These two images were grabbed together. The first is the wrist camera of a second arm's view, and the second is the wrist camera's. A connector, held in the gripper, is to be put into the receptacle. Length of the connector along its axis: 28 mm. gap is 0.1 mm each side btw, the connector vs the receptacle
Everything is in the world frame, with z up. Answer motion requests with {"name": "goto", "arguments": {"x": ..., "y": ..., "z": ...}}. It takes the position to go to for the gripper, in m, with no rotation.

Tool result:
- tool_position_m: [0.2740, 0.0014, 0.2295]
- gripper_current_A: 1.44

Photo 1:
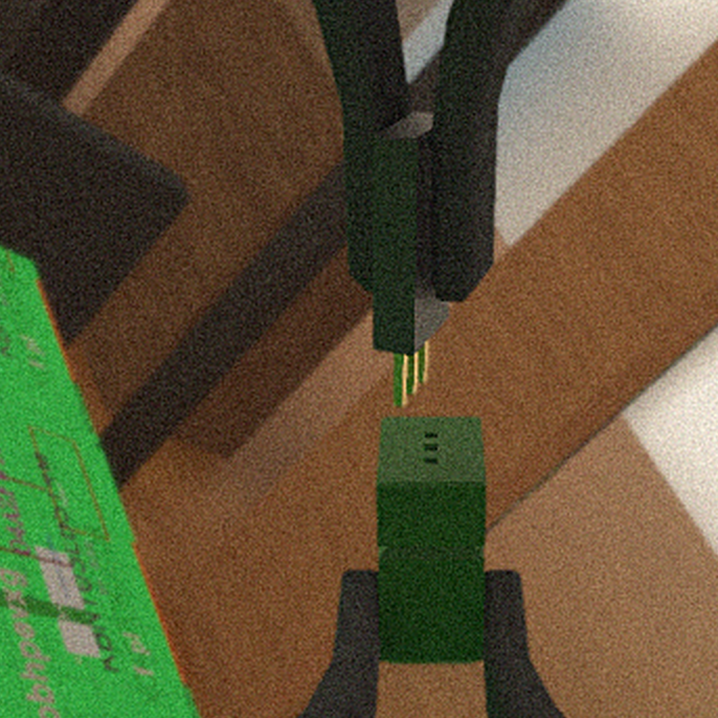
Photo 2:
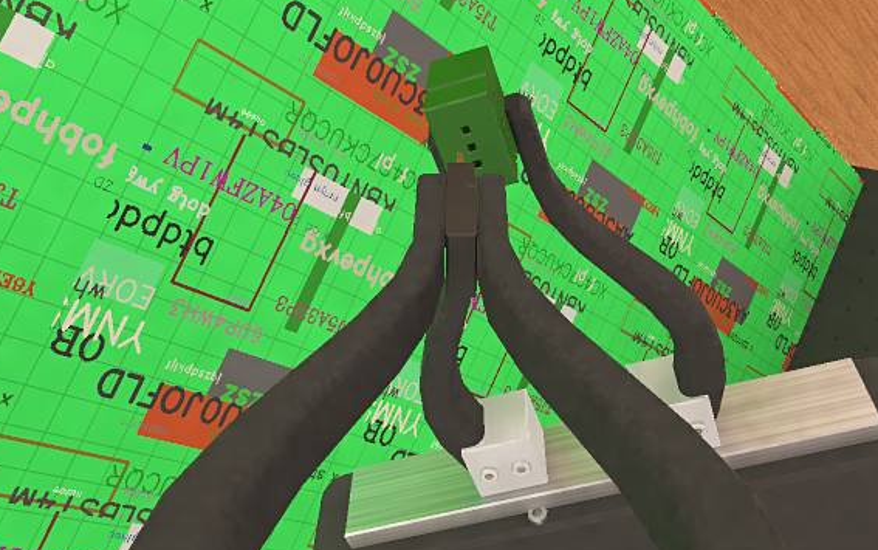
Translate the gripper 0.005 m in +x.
{"name": "goto", "arguments": {"x": 0.2790, "y": 0.0014, "z": 0.2295}}
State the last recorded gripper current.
1.44 A
